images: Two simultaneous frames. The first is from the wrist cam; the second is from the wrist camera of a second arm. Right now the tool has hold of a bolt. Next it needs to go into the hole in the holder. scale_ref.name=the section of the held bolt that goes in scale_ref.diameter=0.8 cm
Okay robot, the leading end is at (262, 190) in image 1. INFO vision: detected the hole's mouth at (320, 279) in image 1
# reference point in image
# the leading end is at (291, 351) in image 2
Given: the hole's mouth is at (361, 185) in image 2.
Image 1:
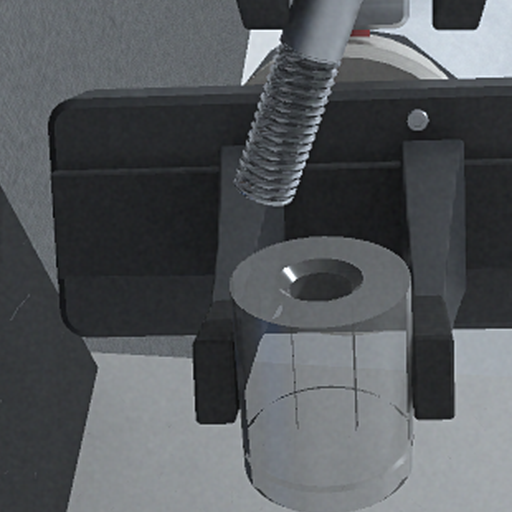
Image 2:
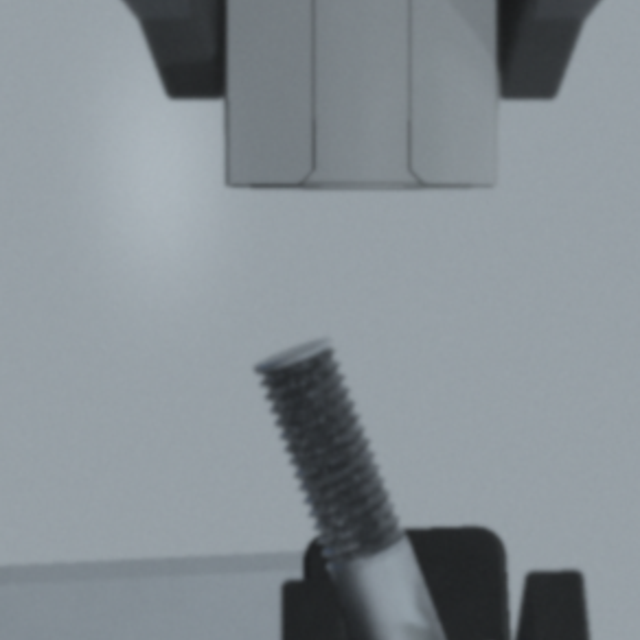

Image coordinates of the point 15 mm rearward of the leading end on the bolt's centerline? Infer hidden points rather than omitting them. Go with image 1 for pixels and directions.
(298, 84)
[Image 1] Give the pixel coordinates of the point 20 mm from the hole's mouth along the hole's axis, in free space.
(313, 141)
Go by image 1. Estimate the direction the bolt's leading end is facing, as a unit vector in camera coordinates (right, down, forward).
[-0.31, 0.86, 0.40]
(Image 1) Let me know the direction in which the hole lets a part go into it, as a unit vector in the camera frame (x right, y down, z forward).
[0.04, 0.91, 0.42]
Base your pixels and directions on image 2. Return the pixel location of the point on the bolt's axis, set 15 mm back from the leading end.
(348, 503)
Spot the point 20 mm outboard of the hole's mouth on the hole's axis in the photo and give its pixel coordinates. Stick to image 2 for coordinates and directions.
(361, 410)
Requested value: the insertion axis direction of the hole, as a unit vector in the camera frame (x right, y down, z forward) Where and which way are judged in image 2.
[0.00, -1.00, -0.09]
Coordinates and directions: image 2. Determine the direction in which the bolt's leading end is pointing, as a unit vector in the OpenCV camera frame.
[-0.35, -0.93, -0.07]
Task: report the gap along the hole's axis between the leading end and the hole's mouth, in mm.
15.2
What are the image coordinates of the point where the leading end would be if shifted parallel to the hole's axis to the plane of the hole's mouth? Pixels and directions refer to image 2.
(290, 184)
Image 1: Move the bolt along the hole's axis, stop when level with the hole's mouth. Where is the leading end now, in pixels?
(270, 295)
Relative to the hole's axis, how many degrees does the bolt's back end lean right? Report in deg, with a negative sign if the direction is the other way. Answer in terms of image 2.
20
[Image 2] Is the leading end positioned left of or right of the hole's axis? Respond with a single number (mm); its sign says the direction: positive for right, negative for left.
-6.3
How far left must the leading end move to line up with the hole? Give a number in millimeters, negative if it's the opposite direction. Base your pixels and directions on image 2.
-6.3
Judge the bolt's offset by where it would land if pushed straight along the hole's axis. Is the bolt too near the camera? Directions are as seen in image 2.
No
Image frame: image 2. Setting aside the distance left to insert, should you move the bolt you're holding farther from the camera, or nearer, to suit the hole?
Nearer
